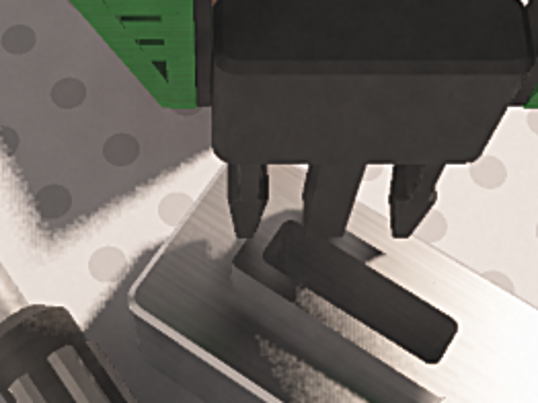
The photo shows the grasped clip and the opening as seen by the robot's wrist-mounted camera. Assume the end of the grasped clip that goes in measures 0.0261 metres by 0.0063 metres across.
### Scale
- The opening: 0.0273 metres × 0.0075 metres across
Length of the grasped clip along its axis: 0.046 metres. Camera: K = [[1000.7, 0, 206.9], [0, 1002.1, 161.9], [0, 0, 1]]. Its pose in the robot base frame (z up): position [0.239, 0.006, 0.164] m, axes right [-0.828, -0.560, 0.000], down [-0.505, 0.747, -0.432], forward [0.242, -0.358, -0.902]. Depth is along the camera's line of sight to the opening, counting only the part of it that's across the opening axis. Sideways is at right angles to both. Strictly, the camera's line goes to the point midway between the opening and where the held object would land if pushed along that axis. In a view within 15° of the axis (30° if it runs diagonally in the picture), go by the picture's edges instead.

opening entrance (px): [359, 290]
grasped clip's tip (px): [322, 216]
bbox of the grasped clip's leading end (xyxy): [234, 195, 410, 238]
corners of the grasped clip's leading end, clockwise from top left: [234, 195], [406, 195], [410, 238], [235, 238]
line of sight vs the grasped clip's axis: 23 degrees
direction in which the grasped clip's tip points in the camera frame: [0.00, 0.43, 0.90]
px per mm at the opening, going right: 7.6
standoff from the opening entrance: 2.9 mm
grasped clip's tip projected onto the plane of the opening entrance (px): [319, 224]
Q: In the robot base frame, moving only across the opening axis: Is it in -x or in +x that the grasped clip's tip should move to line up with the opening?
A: -x
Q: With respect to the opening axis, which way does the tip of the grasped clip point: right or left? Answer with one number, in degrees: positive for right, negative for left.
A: 0
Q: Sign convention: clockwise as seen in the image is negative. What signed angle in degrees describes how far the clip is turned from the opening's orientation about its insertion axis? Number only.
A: 34
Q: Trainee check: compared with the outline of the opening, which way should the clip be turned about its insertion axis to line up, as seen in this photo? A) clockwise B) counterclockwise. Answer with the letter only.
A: A
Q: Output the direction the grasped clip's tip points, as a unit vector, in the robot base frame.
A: [0.00, 0.00, -1.00]
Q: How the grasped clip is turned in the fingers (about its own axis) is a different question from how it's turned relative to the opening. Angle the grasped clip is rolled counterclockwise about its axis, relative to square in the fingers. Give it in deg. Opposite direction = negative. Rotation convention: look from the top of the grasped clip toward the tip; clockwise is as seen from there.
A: 0
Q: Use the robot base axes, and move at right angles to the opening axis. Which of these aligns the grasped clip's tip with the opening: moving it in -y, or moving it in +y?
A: +y
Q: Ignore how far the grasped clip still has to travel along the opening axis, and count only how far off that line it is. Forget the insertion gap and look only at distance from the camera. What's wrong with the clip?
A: Too far from the camera.
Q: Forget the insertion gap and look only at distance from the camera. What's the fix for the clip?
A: Move it toward the camera.
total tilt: 0 degrees
